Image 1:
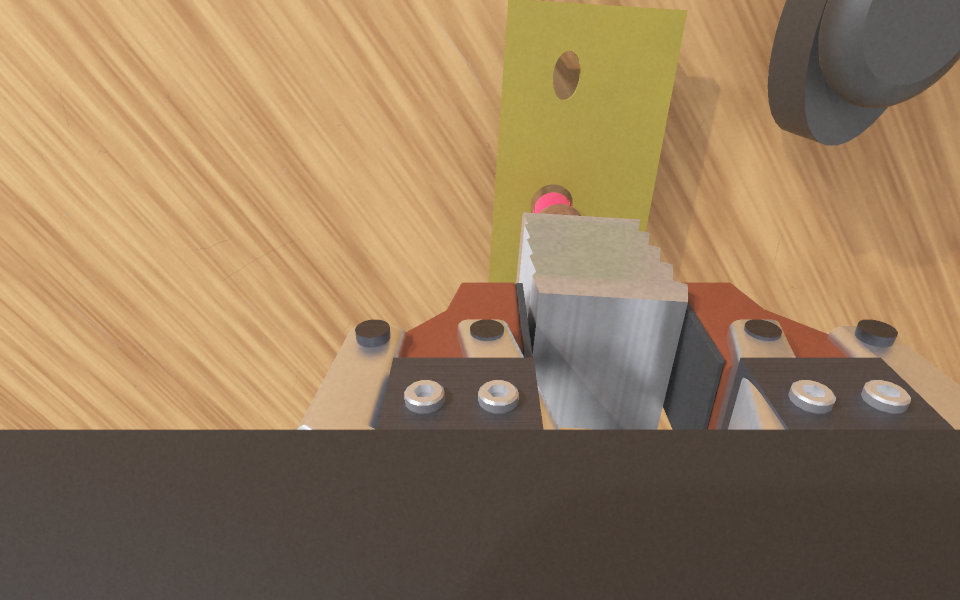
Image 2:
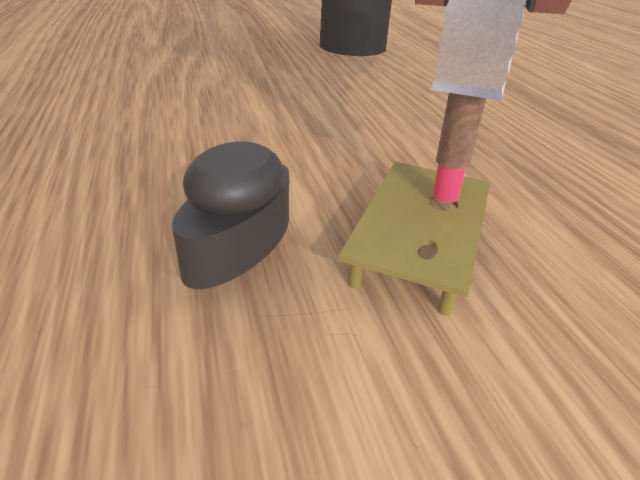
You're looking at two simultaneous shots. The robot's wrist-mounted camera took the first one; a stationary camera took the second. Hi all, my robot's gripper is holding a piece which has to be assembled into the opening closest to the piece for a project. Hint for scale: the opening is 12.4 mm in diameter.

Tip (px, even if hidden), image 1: (552, 210)
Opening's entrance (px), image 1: (552, 205)
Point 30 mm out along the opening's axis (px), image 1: (561, 239)
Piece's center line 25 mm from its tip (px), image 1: (562, 241)
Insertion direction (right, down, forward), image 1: [0.04, -0.42, 0.91]
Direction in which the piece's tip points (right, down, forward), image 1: [0.02, -0.44, 0.90]
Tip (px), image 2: (445, 196)
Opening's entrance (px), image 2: (443, 203)
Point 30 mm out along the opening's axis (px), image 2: (459, 136)
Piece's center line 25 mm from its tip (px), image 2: (457, 139)
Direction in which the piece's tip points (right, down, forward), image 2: [-0.04, 0.82, 0.57]
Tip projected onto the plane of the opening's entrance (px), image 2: (443, 202)
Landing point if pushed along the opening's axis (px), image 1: (551, 207)

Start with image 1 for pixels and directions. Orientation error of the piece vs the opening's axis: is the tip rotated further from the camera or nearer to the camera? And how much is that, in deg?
1 deg nearer
